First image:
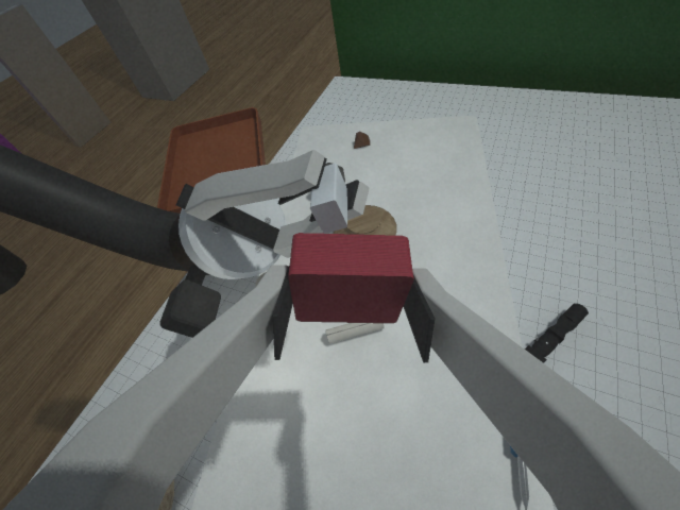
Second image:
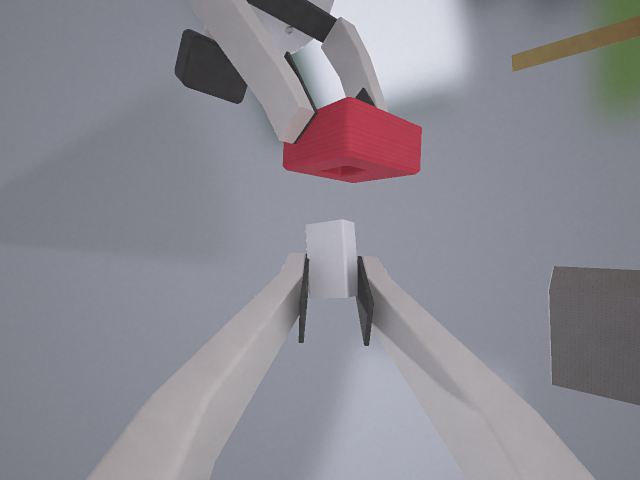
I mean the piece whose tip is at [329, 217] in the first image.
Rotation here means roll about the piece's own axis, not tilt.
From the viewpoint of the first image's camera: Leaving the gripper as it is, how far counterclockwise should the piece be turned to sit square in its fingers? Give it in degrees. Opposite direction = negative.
29
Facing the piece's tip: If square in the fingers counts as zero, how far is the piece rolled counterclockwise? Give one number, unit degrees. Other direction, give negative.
-29
